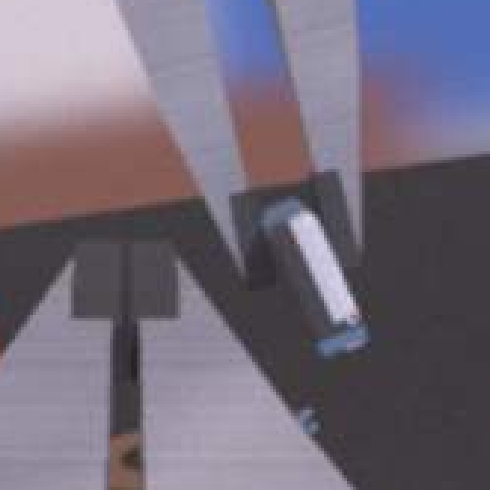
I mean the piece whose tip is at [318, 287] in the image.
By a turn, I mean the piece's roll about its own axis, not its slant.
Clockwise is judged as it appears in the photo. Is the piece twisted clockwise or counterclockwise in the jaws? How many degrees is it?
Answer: 10° counterclockwise
